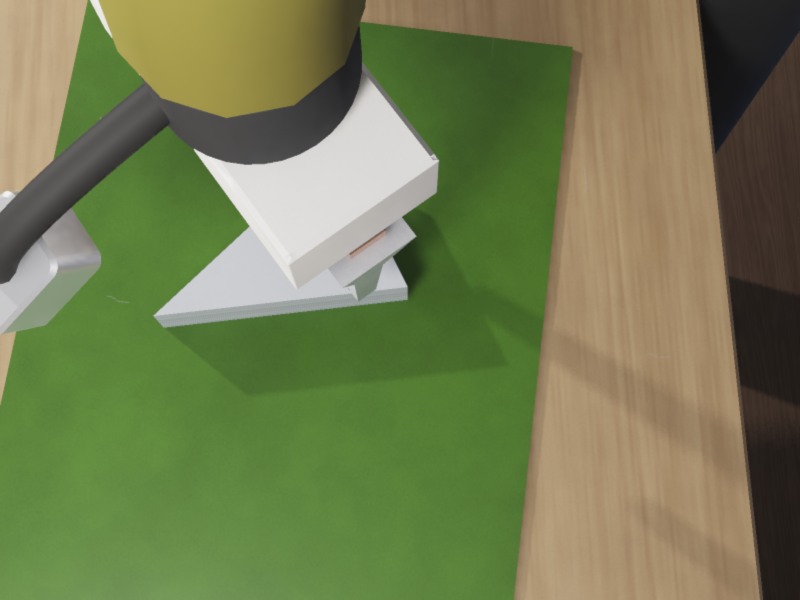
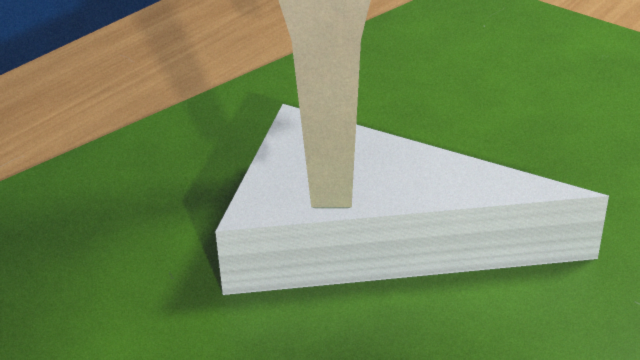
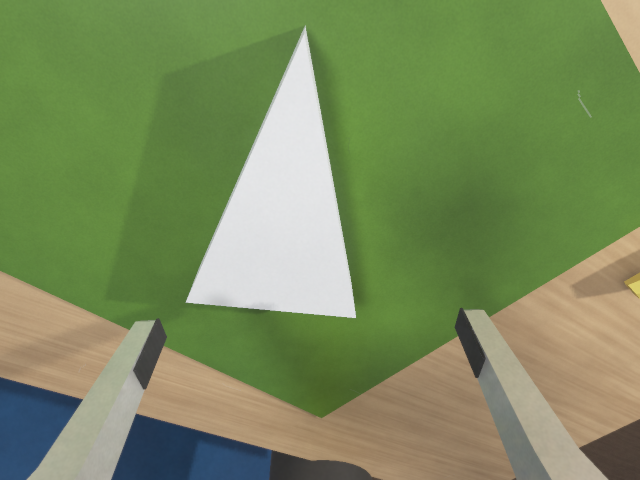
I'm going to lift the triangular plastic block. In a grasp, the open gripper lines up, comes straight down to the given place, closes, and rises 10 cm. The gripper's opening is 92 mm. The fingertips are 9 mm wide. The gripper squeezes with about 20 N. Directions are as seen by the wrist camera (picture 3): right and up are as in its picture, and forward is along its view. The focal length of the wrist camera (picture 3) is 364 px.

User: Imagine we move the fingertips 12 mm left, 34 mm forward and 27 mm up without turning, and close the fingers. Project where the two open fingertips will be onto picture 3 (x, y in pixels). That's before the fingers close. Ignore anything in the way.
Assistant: [169, 240] and [395, 232]

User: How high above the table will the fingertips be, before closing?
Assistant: 10 mm

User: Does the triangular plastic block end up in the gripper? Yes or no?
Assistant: Yes

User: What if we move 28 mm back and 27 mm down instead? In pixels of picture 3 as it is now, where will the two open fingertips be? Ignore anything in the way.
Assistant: [111, 471] and [502, 457]

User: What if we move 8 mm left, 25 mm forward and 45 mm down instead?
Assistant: [170, 429] and [411, 421]

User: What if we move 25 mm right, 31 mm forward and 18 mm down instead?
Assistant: [259, 353] and [489, 345]

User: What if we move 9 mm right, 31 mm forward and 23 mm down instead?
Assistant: [220, 365] and [450, 357]

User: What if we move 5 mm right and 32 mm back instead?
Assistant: [124, 361] and [530, 347]

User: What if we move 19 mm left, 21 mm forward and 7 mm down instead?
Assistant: [136, 331] and [384, 323]

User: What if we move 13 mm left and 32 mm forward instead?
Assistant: [166, 308] and [395, 300]
